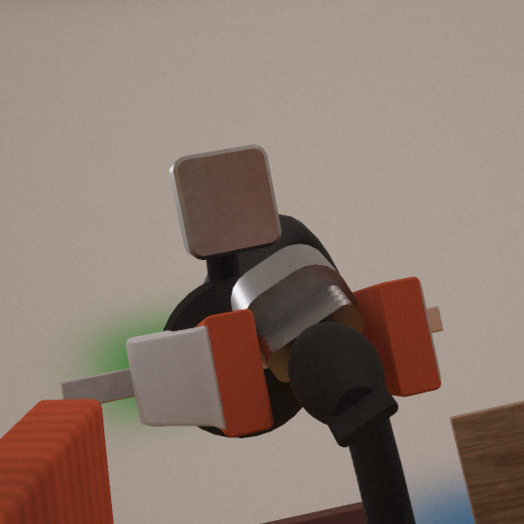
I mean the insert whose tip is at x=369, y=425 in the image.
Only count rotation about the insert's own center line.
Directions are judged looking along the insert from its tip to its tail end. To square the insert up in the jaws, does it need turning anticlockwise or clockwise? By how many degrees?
25.9° clockwise
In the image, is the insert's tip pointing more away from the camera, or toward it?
Toward
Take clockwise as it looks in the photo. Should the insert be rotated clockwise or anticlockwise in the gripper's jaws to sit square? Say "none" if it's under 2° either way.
Clockwise
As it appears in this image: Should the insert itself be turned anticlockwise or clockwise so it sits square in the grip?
Clockwise
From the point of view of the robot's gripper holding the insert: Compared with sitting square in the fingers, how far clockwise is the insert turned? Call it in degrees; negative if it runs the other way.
25.9
